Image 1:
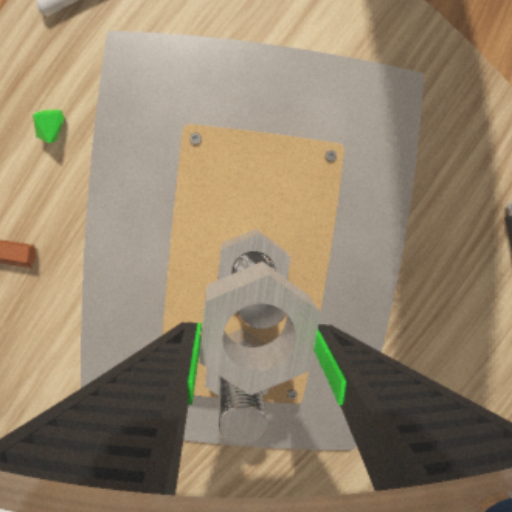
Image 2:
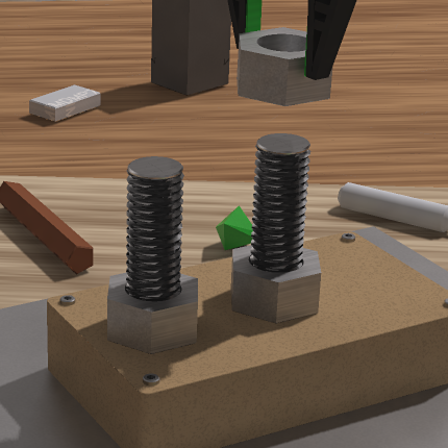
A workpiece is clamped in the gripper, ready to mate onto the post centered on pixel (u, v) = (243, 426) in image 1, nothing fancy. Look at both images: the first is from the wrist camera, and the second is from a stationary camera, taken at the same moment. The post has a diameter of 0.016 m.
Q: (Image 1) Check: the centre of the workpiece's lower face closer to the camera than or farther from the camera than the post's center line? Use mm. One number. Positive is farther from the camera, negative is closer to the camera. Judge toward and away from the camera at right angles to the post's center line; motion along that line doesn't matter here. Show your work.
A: Image 1: leading end at (254, 317), post at (243, 426)
Image 2: leading end at (282, 89), post at (155, 165)
Let g be the gap along the axis, d the offset away from image 1's camera, and s the offset to the right in image 1
s ≈ 6.6 mm
In image 1 it looks -27.0 mm out along the axis: 0.56 g + 0.83 d - 0.03 s = -27.0
In image 2 it looks 22.3 mm out along the axis: 0.93 g - 0.25 d - 0.27 s = 22.3
Solving: g = 14.6 mm, d = -42.1 mm
Final answer: -42.1
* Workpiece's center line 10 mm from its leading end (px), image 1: (258, 332)
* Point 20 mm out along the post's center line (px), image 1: (246, 465)
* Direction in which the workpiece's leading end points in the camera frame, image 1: [-0.01, -0.15, 0.99]
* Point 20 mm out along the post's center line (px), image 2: (156, 96)
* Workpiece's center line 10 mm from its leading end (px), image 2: (285, 55)
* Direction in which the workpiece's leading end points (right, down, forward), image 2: [-0.01, 0.88, 0.47]
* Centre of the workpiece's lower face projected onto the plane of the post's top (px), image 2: (279, 137)
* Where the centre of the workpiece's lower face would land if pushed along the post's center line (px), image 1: (250, 300)
